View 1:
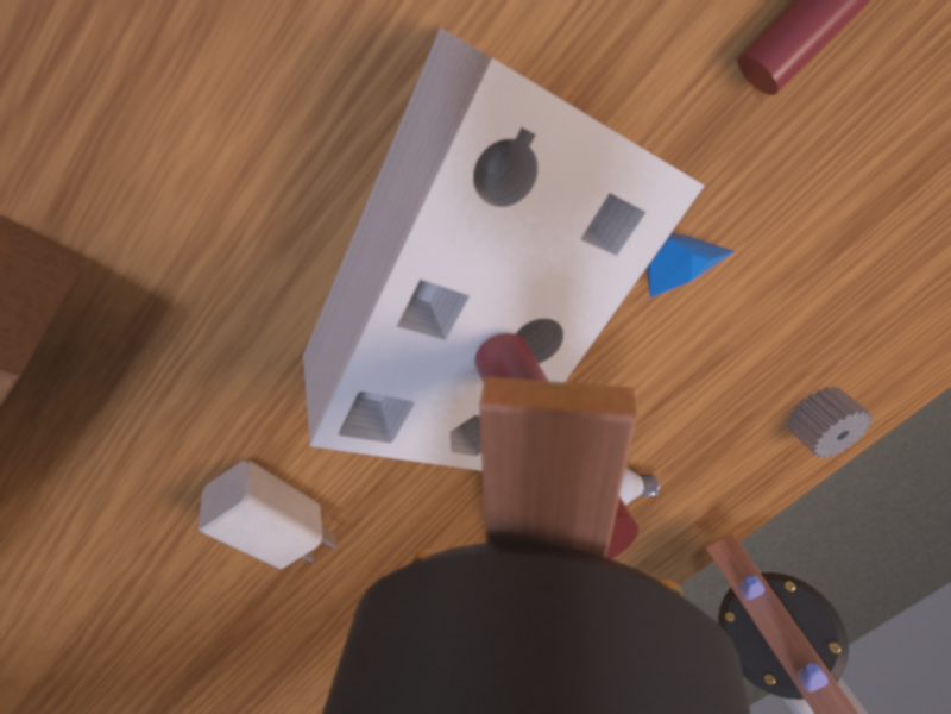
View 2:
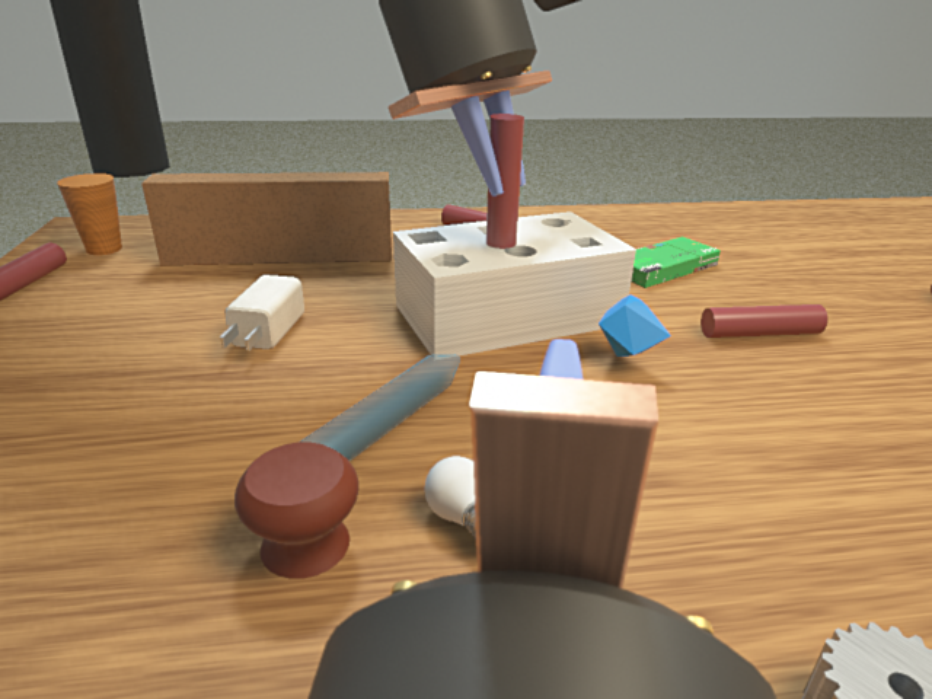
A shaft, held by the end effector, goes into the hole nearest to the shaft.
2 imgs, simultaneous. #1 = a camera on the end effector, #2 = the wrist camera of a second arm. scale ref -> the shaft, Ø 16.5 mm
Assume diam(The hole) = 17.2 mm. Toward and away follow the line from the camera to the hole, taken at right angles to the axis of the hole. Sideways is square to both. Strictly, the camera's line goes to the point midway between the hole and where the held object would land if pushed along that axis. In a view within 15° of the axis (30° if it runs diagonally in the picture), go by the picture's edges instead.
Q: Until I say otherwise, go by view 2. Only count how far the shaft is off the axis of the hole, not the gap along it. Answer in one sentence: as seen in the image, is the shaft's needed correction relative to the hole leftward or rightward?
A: Its needed correction is rightward.
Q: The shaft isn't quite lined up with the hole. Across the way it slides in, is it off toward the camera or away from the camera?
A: away
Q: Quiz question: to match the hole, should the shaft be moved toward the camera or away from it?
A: Toward it
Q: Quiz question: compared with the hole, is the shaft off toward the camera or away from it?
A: Away from it
